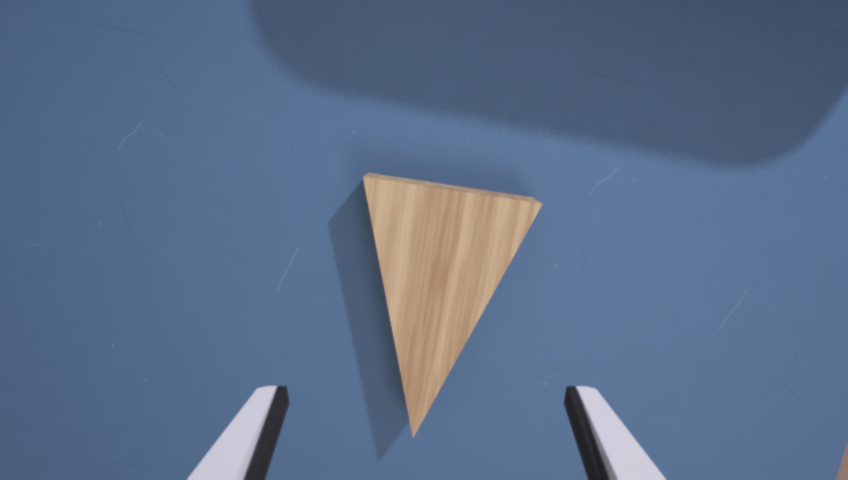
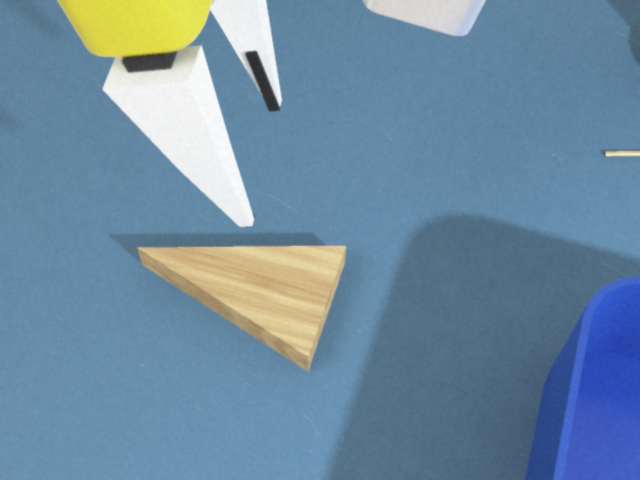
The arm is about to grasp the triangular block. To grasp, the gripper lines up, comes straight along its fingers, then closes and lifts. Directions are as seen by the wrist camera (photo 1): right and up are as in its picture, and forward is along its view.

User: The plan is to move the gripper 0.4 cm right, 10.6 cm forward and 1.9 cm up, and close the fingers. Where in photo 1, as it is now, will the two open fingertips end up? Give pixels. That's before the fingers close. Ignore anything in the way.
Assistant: (363, 274) and (503, 274)

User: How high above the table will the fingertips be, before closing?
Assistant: 0.5 cm

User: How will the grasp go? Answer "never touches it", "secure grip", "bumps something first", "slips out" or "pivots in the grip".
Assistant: secure grip

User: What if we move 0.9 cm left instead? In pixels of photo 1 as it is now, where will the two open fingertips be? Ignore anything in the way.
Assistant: (246, 393) and (522, 393)

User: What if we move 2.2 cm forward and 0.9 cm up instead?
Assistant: (310, 333) and (541, 333)

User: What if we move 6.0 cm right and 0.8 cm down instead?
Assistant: (563, 430) and (839, 430)
